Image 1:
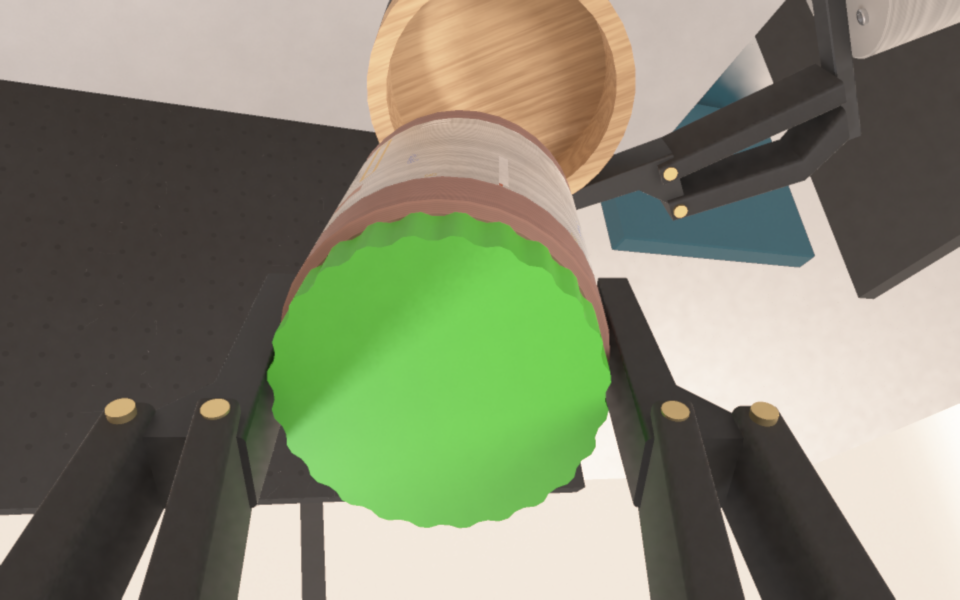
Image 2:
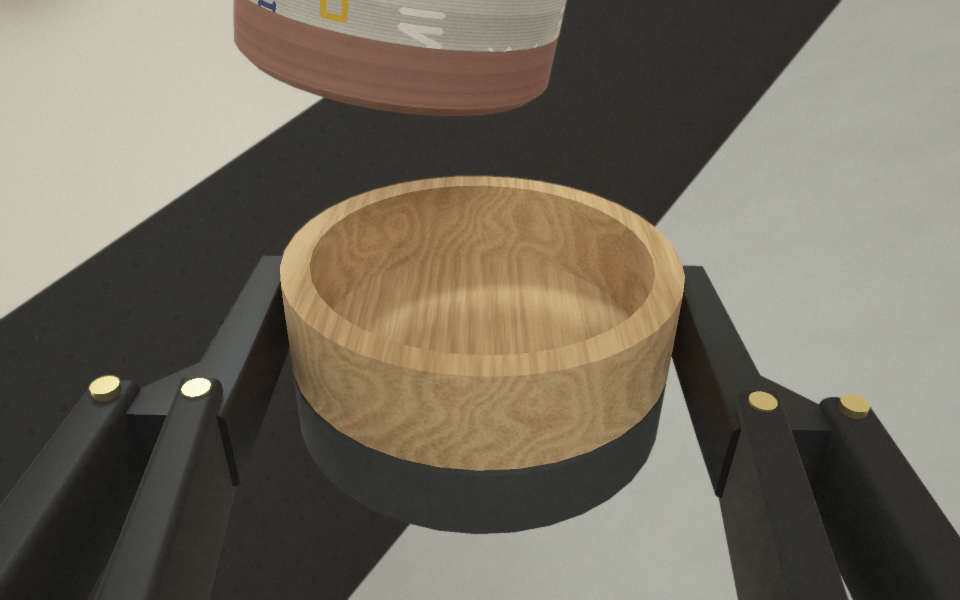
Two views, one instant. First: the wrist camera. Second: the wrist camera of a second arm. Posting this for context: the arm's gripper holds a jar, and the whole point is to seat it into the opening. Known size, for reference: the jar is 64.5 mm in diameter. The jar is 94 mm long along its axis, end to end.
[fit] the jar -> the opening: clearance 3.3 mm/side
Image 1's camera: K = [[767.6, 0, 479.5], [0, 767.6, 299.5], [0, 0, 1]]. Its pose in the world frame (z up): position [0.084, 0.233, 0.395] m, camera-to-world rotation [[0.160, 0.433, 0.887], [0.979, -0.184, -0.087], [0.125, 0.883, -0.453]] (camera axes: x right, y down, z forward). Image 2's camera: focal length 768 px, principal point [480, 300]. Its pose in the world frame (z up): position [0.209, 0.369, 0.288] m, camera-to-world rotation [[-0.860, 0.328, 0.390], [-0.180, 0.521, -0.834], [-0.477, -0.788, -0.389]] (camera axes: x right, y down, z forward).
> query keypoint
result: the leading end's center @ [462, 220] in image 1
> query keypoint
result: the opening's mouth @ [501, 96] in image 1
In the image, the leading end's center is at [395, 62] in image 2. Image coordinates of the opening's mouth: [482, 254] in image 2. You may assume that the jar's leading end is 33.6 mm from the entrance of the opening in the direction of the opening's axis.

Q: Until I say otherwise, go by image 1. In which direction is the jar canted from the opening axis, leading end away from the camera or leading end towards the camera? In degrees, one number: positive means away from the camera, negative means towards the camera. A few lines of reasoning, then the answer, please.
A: If it were straight, the jar would be seen about 27° from end-on
It's seen about 20° from end-on
Its back end leans 27 - 20 = 7° towards the camera, so its leading end points away from the camera
Final answer: 7
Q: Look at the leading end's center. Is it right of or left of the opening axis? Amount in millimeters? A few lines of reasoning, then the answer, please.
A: Leading end at [462, 220], opening at [501, 96]
Gap along the axis ≈ 33.6 mm
Pushed straight in, it lands at [461, 173]
Its miss has a component of 46.3 px left
Scale that way ≈ 3.15 px/mm
Offset = 46.3 / 3.15 = 14.7 mm
Final answer: 14.7 mm left
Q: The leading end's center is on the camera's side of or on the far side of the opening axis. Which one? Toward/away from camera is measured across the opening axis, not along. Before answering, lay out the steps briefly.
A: Image 1: leading end at [462, 220], opening at [501, 96]
Image 2: leading end at [395, 62], opening at [482, 254]
Let g be the gap along the axis, d the offset away from image 1's camera, and s the offset to the right in image 1
s ≈ -14.7 mm
In image 1 it looks 32.5 mm out along the axis: 0.32 g + 0.94 d + 0.09 s = 32.5
In image 2 it looks 39.7 mm out along the axis: 0.88 g + 0.14 d - 0.46 s = 39.7
Solving: g = 33.5 mm, d = 24.6 mm
Final answer: Far side
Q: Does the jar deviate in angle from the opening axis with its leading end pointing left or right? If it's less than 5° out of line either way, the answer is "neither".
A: neither
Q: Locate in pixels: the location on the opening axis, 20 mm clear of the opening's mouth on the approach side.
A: [505, 118]
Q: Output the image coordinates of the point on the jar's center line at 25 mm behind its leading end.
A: [458, 252]
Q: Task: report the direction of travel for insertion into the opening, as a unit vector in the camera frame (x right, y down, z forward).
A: [-0.03, -0.55, 0.84]
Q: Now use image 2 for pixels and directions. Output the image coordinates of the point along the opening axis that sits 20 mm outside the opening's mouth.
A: [484, 164]
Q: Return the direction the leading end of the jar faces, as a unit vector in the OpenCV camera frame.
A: [-0.17, 0.83, 0.53]
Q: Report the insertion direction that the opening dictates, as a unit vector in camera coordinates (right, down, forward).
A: [-0.02, 0.85, 0.53]
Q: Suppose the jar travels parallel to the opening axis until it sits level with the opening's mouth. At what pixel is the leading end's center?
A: [400, 208]
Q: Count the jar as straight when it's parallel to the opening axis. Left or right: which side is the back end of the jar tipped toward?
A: Right
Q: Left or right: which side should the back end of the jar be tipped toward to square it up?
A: Left
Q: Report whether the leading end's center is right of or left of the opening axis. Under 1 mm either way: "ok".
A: Left
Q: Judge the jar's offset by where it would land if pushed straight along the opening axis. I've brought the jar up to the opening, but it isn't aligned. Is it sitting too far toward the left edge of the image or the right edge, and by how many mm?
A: The left edge, 17.9 mm
